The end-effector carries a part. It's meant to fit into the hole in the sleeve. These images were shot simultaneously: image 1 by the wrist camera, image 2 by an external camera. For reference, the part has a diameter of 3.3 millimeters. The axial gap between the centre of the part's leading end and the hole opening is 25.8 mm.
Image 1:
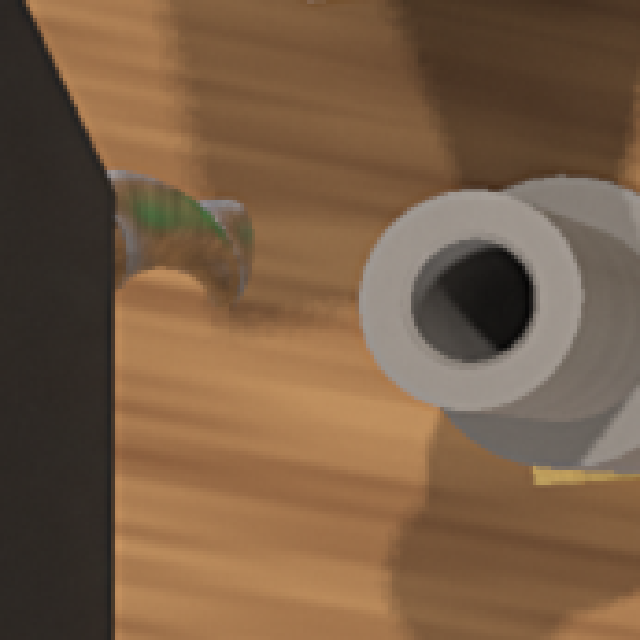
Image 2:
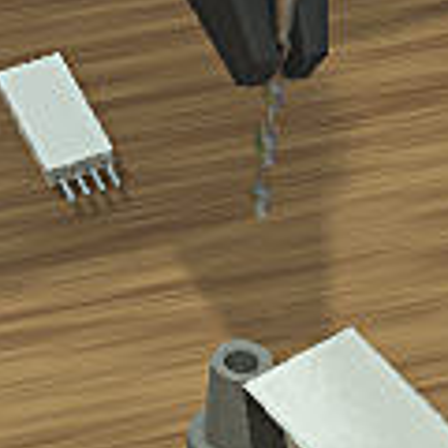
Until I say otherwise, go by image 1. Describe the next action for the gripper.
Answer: It's lined up and straight, so slide it straight in.
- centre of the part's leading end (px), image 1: (228, 256)
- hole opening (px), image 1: (470, 300)
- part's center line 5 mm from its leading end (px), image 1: (164, 241)
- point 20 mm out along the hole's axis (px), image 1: (290, 257)
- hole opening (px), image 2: (242, 360)
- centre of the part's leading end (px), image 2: (258, 211)
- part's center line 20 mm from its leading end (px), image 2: (273, 87)
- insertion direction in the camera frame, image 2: [-0.16, 0.72, 0.68]
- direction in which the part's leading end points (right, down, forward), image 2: [-0.17, 0.72, 0.68]
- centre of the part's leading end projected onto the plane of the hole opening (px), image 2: (240, 358)
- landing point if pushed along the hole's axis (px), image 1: (473, 311)
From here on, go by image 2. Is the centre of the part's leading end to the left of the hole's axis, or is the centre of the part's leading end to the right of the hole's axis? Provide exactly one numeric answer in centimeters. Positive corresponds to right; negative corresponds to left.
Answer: -0.03
